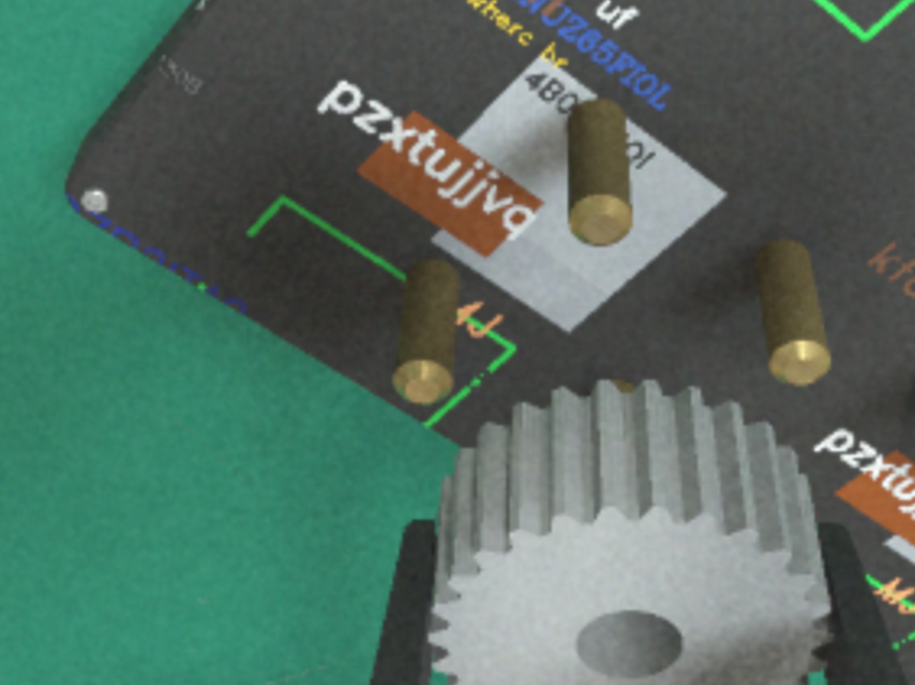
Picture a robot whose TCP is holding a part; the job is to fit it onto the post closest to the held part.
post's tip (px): (600, 229)
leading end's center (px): (623, 517)
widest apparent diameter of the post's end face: 38 px
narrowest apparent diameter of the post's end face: 30 px
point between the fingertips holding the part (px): (623, 547)
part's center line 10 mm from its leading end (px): (627, 596)
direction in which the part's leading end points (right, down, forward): [0.02, -0.64, 0.77]
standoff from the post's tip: 64 mm
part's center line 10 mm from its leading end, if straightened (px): (627, 596)
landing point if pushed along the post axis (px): (605, 150)

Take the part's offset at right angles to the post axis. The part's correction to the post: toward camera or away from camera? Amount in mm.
Away from camera, 13 mm.

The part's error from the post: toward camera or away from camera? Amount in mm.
Toward camera, 13 mm.
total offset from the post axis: 13 mm
